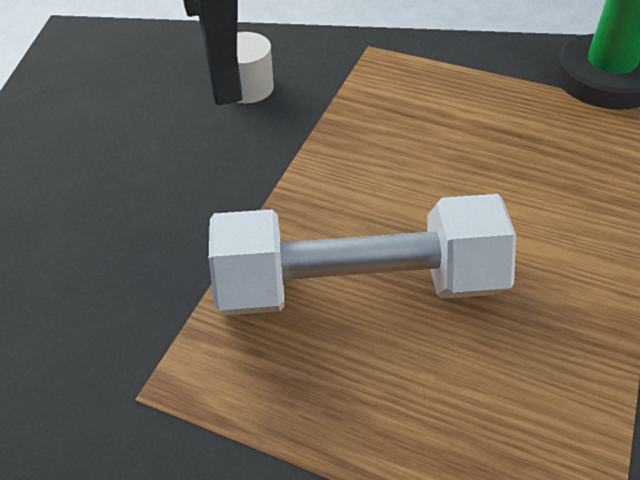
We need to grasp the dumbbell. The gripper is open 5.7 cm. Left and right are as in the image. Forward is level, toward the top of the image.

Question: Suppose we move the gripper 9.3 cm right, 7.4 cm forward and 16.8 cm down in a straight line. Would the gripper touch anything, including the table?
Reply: Yes
